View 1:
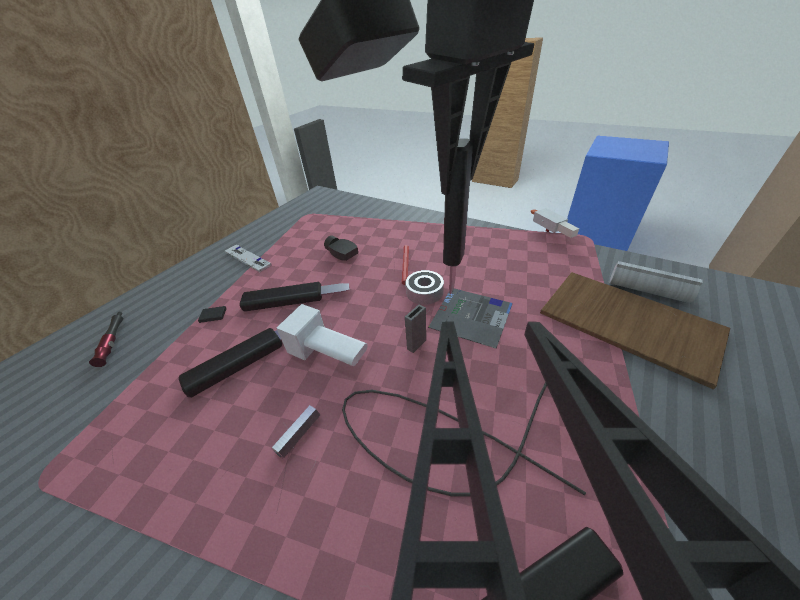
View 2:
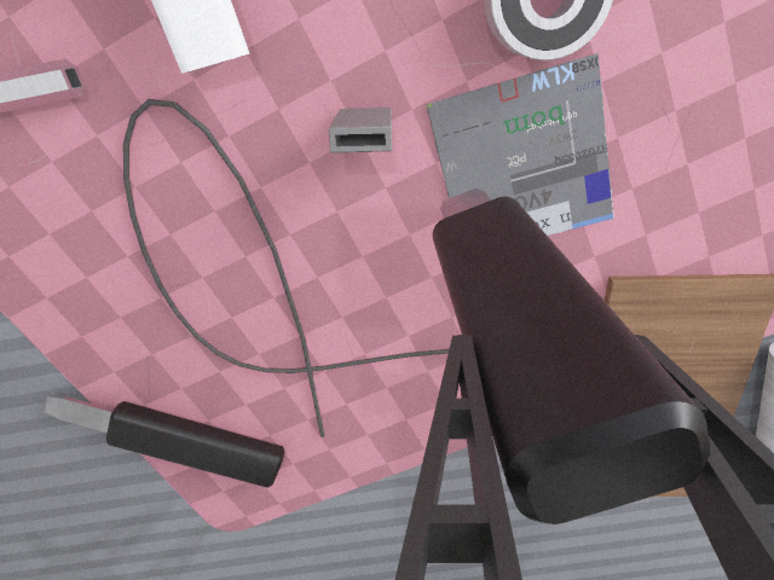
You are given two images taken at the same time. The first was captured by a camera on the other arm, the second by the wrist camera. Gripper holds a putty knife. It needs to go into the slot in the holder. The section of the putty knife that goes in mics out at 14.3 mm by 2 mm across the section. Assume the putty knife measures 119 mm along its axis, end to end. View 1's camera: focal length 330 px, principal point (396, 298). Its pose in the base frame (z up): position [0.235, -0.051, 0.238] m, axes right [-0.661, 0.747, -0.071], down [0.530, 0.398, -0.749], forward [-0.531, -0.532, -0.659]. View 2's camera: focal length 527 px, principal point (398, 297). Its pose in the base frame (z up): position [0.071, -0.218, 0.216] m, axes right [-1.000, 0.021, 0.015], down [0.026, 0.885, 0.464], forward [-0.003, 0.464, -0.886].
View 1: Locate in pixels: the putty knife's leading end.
(451, 290)

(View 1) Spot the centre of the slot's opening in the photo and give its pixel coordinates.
(415, 312)

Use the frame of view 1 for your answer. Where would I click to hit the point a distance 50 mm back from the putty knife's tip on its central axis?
(454, 239)

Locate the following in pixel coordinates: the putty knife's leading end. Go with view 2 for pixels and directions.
(459, 195)

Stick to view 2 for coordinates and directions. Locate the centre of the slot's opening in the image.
(360, 140)

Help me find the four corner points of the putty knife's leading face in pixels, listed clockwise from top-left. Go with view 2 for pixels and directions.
(442, 200), (475, 188), (475, 191), (443, 203)

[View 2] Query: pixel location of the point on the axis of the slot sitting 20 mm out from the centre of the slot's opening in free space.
(357, 153)

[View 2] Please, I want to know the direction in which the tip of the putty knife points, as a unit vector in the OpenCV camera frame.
[-0.05, -0.45, 0.89]

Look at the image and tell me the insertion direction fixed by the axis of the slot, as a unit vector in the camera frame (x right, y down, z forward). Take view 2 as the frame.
[-0.01, -0.46, 0.89]

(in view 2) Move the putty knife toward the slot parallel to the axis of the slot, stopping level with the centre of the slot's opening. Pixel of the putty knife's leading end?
(455, 186)

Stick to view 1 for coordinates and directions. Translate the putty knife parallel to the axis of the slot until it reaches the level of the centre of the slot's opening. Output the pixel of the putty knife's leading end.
(451, 300)

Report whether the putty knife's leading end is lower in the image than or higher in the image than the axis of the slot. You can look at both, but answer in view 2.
lower

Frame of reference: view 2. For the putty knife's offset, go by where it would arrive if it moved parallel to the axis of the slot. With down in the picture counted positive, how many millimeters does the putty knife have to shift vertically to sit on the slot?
-15.2 mm

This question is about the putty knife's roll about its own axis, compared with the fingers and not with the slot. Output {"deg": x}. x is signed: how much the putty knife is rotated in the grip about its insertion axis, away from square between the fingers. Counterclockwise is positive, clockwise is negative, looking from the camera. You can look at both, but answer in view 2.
{"deg": 21}

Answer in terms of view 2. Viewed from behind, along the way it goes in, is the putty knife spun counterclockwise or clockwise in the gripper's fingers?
counterclockwise

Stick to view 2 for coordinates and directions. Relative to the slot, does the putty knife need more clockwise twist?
Yes.

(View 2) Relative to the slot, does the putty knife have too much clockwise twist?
No.

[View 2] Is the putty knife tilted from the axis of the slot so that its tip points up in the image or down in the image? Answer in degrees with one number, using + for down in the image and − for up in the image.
1

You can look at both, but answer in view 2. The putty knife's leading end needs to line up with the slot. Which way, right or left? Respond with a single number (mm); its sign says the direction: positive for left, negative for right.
31.2

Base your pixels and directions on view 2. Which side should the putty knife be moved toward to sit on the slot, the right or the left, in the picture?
left

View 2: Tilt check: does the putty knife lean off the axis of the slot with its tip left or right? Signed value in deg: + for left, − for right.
2

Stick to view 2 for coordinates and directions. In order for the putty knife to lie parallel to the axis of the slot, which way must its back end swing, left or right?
left
